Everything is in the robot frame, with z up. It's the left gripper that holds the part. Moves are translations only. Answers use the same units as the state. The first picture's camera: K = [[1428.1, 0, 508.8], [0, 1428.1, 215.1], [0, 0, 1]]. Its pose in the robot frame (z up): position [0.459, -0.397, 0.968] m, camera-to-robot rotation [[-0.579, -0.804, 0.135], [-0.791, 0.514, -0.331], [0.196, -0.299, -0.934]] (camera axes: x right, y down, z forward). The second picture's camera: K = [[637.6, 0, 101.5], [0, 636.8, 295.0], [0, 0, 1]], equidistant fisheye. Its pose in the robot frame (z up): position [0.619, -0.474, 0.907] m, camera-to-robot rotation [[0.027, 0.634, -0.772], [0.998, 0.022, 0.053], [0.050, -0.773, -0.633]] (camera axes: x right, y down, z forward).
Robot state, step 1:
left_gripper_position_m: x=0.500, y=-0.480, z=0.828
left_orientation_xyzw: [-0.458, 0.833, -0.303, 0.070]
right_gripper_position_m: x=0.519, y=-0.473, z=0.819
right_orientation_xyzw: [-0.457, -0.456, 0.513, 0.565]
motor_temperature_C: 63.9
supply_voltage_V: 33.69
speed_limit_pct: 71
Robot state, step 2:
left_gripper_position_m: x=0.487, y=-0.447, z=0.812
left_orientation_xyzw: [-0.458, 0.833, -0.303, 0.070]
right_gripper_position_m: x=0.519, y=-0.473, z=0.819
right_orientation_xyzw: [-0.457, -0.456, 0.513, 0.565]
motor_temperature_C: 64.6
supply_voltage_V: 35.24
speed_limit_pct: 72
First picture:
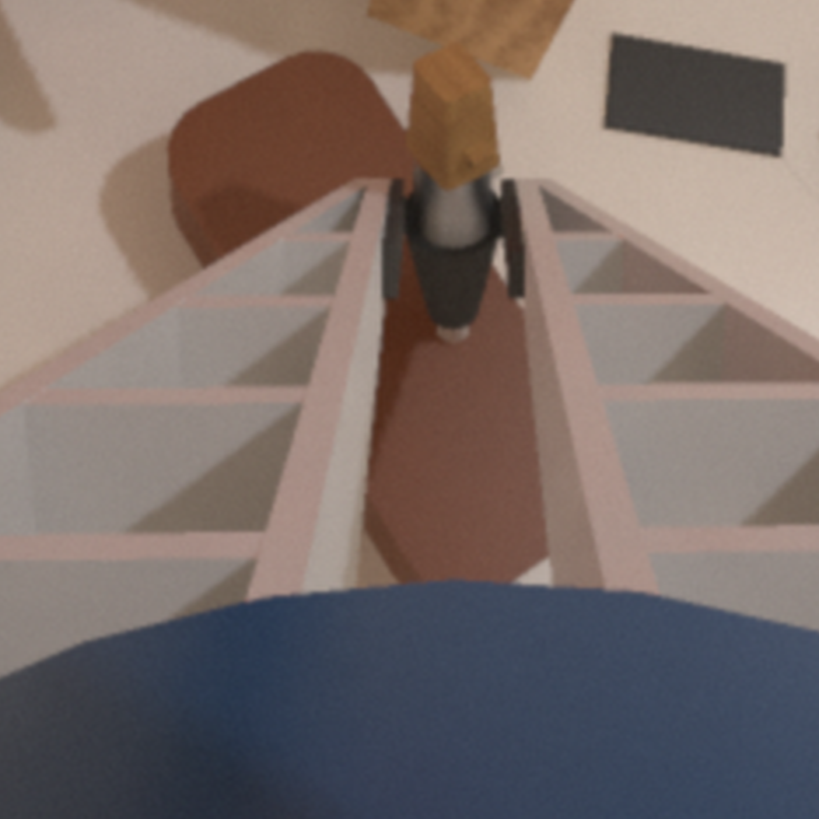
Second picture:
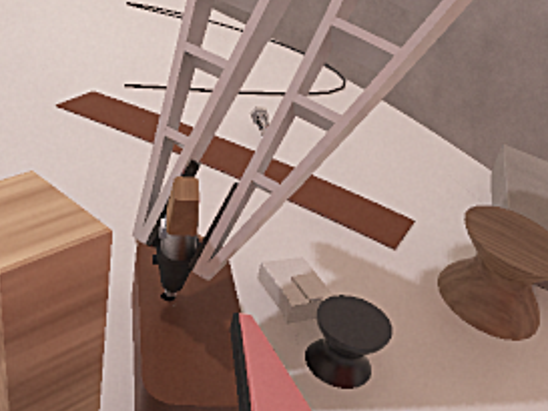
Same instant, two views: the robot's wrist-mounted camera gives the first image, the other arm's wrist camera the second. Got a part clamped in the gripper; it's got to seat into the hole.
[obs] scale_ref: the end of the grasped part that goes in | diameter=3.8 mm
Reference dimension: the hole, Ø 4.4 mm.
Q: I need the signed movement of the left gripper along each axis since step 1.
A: x=-0.013, y=0.033, z=-0.016
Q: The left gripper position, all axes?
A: x=0.487, y=-0.447, z=0.812
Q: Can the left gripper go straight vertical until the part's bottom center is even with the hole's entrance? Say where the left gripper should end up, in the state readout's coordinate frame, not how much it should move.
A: x=0.487, y=-0.447, z=0.811
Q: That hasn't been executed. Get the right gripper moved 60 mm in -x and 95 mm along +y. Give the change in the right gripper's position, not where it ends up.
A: x=-0.060, y=0.095, z=0.000
